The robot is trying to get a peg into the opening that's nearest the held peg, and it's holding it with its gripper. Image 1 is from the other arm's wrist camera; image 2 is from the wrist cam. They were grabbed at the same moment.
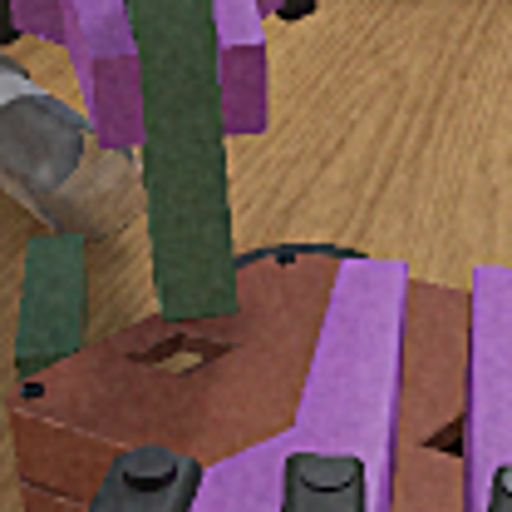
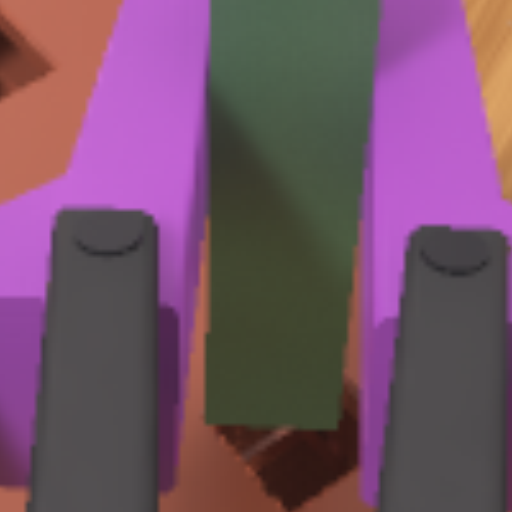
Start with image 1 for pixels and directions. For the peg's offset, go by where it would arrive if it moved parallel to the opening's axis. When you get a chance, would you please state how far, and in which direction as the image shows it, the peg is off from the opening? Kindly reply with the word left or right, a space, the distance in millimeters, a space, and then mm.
right 3.0 mm
